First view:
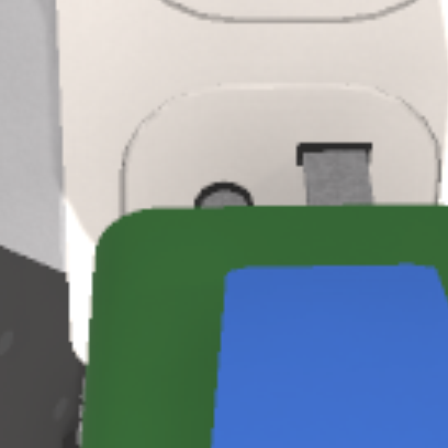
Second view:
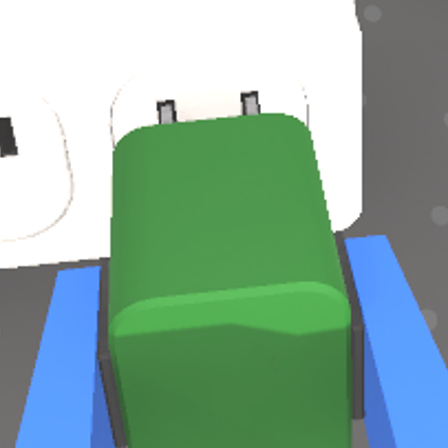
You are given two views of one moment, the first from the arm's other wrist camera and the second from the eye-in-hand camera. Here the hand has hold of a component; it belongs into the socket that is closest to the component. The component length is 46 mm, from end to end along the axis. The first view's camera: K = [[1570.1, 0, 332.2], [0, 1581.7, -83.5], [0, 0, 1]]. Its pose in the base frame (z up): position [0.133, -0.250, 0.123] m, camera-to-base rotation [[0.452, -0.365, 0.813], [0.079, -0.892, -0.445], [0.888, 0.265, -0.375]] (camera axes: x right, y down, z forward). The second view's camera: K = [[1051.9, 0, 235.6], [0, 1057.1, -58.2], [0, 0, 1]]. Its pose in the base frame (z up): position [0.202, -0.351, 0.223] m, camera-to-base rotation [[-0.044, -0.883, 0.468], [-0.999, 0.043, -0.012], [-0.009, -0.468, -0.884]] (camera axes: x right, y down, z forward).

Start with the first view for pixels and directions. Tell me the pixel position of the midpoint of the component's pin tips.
(281, 205)
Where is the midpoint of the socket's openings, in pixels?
(281, 204)
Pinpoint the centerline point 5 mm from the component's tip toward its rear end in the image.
(284, 238)
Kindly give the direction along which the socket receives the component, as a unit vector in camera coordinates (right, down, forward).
[-0.08, -0.50, 0.86]
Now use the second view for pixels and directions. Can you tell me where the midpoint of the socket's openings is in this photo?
(212, 141)
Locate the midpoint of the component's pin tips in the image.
(212, 142)
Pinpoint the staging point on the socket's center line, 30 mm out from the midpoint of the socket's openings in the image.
(226, 295)
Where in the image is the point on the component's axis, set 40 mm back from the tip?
(233, 361)
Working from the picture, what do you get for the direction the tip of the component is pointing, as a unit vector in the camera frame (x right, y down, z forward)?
[-0.08, -0.50, 0.86]
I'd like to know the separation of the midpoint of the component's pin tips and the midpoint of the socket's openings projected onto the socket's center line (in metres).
0.0002 m
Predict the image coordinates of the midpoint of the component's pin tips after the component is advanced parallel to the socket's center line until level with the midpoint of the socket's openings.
(212, 141)
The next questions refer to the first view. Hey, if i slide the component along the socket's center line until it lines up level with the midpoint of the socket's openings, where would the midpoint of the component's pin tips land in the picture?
(281, 204)
